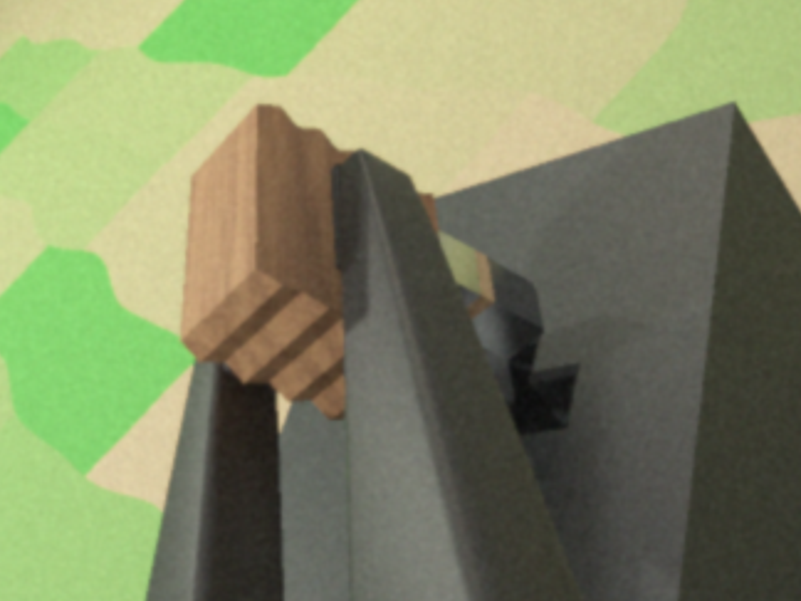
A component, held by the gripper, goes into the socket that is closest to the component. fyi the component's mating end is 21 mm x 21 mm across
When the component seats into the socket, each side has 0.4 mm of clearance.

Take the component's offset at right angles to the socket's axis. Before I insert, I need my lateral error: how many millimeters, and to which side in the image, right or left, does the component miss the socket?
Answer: 4.1 mm, right

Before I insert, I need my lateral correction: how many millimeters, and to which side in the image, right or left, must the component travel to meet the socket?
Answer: 4.1 mm, left

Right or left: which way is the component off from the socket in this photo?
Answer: It's off to the right.

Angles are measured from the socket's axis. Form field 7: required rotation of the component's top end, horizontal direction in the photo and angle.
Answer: Right, 18°

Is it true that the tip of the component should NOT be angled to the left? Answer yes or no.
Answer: no

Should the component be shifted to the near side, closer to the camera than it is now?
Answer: Yes

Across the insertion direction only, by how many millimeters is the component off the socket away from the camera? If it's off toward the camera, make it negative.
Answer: +2.3 mm

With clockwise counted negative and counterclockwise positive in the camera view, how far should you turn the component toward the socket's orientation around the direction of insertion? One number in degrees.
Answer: -15°

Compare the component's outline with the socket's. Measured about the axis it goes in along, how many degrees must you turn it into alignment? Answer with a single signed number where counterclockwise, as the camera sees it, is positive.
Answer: -15 degrees
